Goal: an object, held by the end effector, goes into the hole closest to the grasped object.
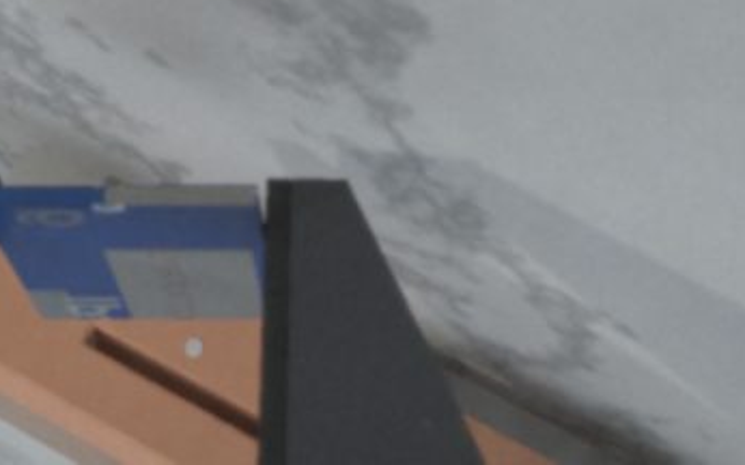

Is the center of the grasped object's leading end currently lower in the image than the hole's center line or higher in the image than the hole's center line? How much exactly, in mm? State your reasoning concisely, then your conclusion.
Leading end at (160, 309), hole at (176, 381)
Gap along the axis ≈ 34.3 mm
Pushed straight in, it lands at (157, 387)
Its miss has a component of 5.8 px toward the bottom of the picture
Scale that way ≈ 8.6 px/mm
Offset = 5.8 / 8.6 = 0.7 mm
=> 0.7 mm lower
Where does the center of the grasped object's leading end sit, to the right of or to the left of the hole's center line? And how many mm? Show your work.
Leading end at (160, 309), hole at (176, 381)
Gap along the axis ≈ 34.3 mm
Pushed straight in, it lands at (157, 387)
Its miss has a component of 18.2 px to the left
Scale that way ≈ 8.28 px/mm
Offset = 18.2 / 8.28 = 2.2 mm
=> 2.2 mm left
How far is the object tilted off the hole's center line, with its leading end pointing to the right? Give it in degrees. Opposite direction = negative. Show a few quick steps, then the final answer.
Leading end at (160, 309)
30 mm back along its center line: (119, 204)
If it were straight, that would be at (163, 214)
The difference has a component of 44.1 px to the left
At about 11.65 px/mm, that's 44.1 / 11.65 = 3.8 mm
Its tail end leans asin(3.8 / 30) = 7° that way, so its leading end points to the right
=> 7
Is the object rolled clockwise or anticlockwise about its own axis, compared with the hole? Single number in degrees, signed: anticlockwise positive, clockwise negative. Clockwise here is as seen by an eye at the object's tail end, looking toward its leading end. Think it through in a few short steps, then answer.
Across its leading end, its midline runs from (44, 309) to (277, 310)
Matched to the hole, that would run from (60, 259) to (264, 363)
So it's rolled about 26° anticlockwise
=> 26
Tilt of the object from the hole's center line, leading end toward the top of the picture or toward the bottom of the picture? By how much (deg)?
2° down
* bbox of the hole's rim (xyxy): [84, 324, 269, 441]
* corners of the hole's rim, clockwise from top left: (94, 324), (269, 422), (260, 441), (84, 342)
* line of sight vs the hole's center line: 13°
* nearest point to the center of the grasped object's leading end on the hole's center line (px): (181, 303)
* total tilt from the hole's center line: 7°
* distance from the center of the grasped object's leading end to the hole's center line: 2.3 mm
